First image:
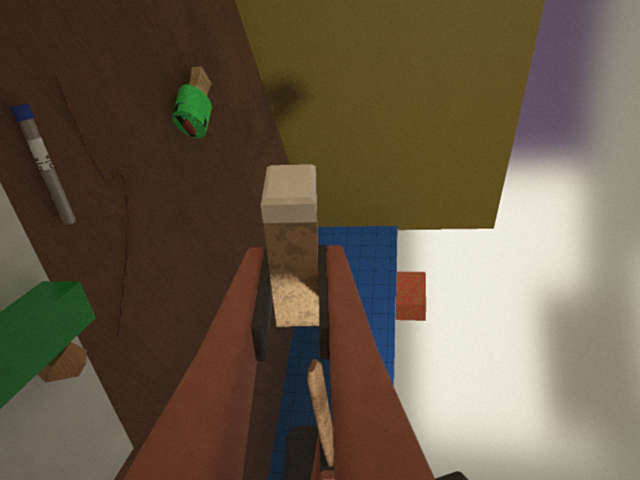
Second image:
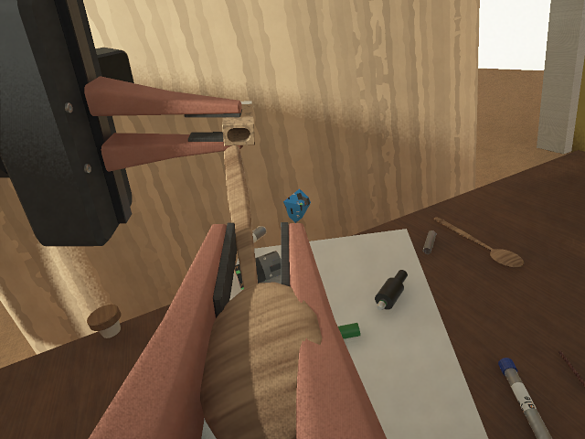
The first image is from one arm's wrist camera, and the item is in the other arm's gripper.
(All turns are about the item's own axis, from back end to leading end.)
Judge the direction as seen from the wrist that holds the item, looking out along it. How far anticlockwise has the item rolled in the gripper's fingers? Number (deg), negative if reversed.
22.4
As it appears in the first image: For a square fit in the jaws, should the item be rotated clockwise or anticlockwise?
anticlockwise
